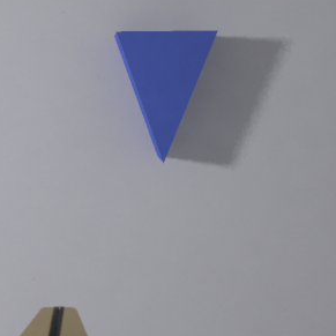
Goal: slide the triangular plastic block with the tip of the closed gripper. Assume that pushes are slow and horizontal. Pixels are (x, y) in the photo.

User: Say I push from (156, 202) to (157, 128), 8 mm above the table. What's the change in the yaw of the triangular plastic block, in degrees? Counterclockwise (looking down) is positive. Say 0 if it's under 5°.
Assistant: 0
